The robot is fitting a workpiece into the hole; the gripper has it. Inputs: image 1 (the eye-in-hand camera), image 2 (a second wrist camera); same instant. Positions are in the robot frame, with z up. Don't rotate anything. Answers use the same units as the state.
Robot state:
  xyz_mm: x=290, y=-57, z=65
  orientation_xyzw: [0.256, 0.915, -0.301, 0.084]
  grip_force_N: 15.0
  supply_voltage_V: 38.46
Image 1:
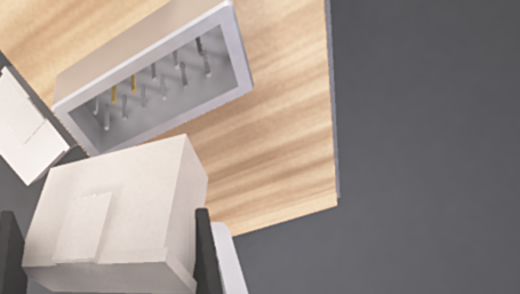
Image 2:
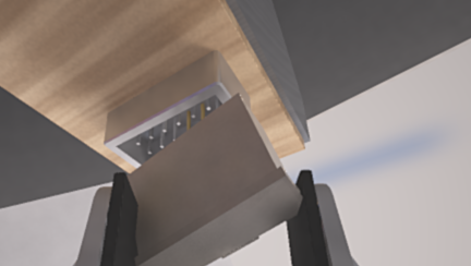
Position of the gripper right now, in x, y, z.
x=290, y=-57, z=65
